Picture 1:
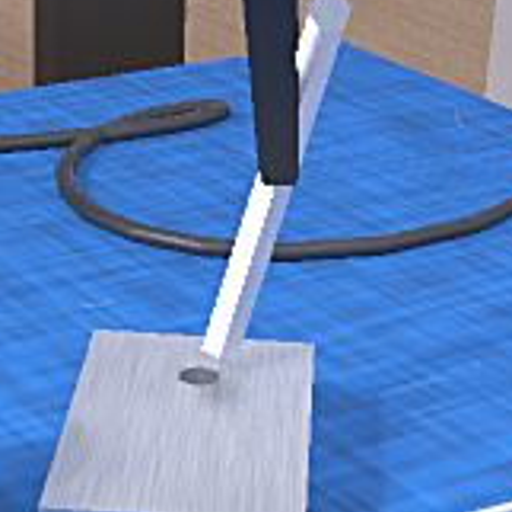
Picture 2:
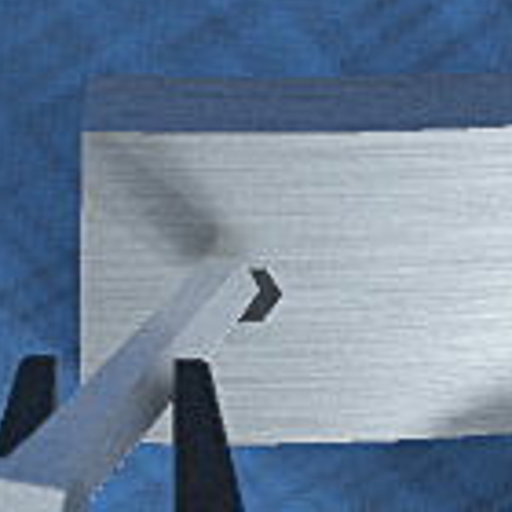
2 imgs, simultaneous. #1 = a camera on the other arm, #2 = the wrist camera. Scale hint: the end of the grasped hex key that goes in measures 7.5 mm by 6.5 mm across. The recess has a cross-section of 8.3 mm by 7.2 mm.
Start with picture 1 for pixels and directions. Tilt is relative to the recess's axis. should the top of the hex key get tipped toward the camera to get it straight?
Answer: yes
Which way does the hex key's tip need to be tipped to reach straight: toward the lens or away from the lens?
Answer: Away from the lens, by 14.9°.
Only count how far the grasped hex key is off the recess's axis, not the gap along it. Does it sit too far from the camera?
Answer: Yes.
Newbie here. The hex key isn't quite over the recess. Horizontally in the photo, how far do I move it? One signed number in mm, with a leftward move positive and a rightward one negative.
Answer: +3 mm
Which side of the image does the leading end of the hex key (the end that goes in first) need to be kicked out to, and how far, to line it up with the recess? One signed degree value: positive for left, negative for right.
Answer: -15.3°
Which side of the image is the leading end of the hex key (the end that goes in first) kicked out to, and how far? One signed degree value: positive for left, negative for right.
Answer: 15.3°
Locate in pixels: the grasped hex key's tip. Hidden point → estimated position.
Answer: (218, 356)
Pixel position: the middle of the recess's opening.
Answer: (198, 376)
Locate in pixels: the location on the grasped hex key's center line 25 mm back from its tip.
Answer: (261, 224)
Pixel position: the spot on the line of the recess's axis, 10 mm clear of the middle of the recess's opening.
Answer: (200, 325)
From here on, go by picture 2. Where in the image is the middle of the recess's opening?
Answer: (244, 295)
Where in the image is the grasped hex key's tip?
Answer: (225, 285)
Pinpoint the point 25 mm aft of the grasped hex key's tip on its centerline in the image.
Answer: (163, 356)
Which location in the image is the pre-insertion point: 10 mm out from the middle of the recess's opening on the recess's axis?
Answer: (248, 343)
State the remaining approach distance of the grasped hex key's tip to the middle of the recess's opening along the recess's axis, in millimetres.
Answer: 3 mm
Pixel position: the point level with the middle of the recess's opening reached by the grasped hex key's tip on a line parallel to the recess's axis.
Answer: (224, 270)
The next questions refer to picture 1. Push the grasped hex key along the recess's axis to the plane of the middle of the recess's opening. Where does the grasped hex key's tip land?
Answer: (217, 372)
